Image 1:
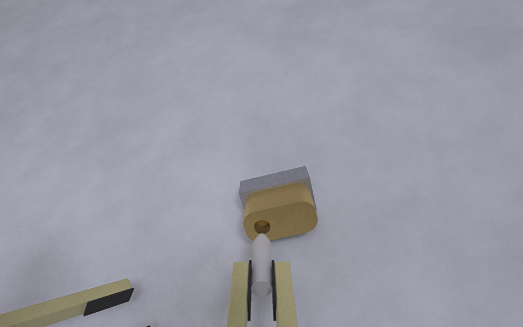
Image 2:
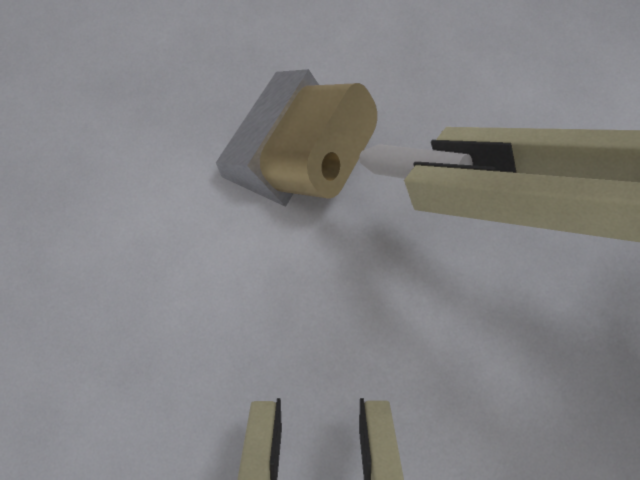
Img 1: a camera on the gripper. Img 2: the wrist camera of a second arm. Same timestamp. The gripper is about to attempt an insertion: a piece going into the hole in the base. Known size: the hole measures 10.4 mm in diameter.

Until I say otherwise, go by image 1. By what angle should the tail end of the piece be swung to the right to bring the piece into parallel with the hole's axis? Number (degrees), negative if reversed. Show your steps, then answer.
Tip at [261, 236]
30 mm back along its center line: [261, 278]
If it were straight, that would be at [262, 275]
The difference has a component of 0.5 px to the left
At about 2.12 px/mm, that's 0.5 / 2.12 = 0.2 mm
Its tail end leans asin(0.2 / 30) = 0° that way
Answer: 0
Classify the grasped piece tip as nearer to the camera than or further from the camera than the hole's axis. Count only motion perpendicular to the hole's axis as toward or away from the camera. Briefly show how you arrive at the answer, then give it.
Image 1: tip at [261, 236], hole at [262, 227]
Image 2: tip at [363, 157], hole at [331, 166]
Let g be the gap along the axis, d the offset away from image 1's camera, and s the offset to the right in image 1
s ≈ -0.2 mm
In image 1 it looks 5.3 mm out along the axis: 0.56 g + 0.83 d = 5.3
In image 2 it looks -3.9 mm across the axis (down is positive): 0.76 d - 0.65 s = -3.9
Solving: g = 17.3 mm, d = -5.3 mm
Answer: nearer
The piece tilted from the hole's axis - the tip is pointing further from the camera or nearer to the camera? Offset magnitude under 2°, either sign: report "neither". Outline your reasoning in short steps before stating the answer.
Tip at [261, 236]
30 mm back along its center line: [261, 278]
If it were straight, that would be at [262, 275]
The difference has a component of 3.1 px further from the camera
At about 1.66 px/mm, that's 3.1 / 1.66 = 1.9 mm
Its tail end leans asin(1.9 / 30) = 4° that way, so its tip points nearer to the camera
Answer: nearer
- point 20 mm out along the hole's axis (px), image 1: [262, 247]
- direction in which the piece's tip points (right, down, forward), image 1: [0.00, -0.45, 0.90]
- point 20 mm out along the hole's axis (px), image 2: [375, 170]
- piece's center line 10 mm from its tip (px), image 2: [388, 160]
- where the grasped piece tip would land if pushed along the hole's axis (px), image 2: [325, 154]
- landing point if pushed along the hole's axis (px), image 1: [261, 219]
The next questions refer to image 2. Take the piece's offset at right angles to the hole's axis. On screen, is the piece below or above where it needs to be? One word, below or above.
above
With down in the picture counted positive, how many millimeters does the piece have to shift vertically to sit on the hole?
4.0 mm
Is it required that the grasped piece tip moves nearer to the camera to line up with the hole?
no
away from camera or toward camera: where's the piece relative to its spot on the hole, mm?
toward camera, 3.6 mm
